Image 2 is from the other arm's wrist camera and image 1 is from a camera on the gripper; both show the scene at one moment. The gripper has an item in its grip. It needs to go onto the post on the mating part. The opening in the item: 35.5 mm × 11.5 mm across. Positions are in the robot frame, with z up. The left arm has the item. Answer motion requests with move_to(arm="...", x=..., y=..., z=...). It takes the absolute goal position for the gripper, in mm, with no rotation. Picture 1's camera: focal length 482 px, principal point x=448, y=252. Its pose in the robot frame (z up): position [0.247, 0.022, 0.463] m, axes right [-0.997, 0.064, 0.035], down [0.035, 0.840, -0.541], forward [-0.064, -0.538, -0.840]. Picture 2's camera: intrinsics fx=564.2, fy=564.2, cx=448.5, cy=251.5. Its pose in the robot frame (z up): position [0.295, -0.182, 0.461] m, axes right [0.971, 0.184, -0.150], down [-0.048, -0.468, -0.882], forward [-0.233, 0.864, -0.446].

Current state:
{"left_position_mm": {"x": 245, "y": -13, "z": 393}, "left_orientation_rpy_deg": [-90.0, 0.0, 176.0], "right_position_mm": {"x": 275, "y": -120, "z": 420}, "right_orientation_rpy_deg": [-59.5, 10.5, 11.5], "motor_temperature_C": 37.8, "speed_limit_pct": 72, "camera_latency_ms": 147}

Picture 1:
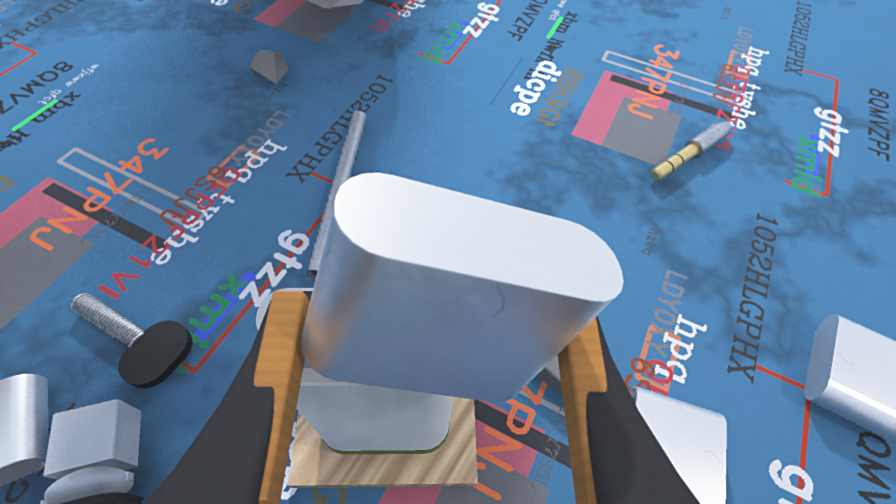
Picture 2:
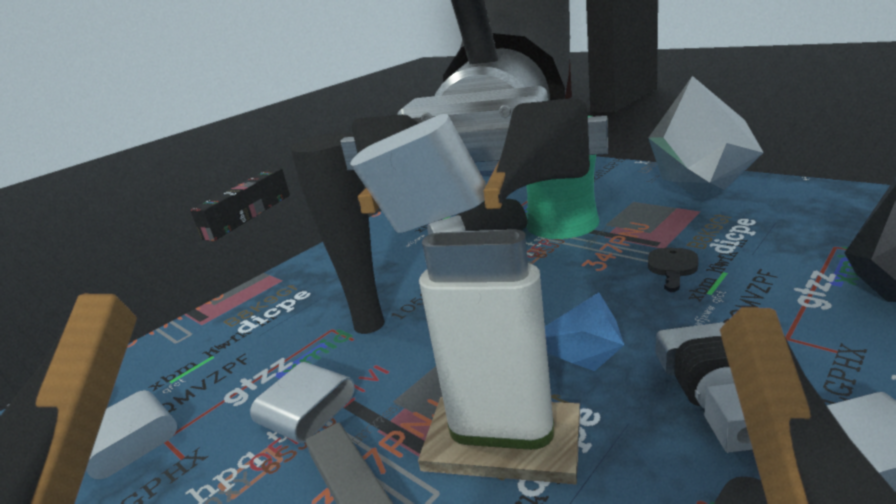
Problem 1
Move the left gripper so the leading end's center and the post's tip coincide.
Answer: move_to(arm="left", x=257, y=-24, z=387)

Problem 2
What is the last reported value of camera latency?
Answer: 147 ms
